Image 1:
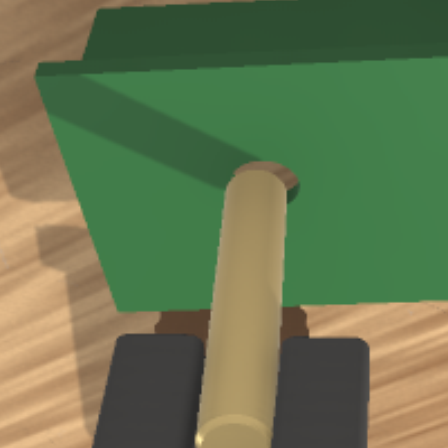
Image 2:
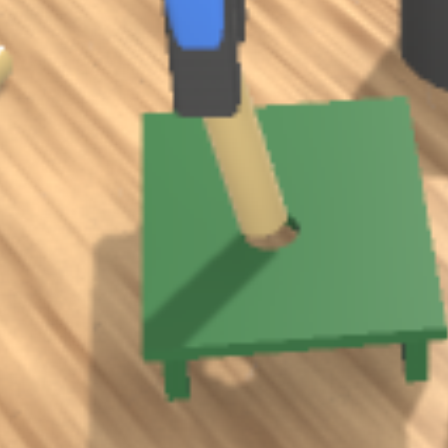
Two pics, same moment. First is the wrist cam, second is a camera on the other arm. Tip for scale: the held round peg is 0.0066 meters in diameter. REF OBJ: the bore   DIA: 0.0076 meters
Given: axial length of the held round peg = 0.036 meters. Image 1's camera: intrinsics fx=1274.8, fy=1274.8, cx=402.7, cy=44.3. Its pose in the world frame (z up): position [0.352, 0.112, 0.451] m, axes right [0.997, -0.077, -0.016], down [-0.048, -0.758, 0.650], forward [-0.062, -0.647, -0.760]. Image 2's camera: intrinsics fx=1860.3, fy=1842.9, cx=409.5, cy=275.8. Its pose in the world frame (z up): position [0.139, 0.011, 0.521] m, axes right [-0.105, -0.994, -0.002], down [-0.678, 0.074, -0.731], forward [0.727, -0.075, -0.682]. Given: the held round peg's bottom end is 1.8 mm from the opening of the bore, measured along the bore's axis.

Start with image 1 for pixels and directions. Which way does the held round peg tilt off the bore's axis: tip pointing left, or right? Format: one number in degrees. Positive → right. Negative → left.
-2

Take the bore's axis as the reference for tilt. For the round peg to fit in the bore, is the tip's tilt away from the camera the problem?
Yes

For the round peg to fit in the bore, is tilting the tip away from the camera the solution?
No
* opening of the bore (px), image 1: (265, 185)
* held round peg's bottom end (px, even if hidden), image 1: (256, 192)
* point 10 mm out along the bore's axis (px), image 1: (255, 255)
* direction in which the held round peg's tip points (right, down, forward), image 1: [-0.05, -0.49, 0.87]
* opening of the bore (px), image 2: (271, 230)
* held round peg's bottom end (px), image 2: (264, 223)
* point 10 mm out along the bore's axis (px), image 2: (267, 173)
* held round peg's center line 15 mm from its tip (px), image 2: (235, 134)
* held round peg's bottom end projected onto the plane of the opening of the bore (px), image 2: (265, 234)
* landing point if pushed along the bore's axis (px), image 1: (258, 179)
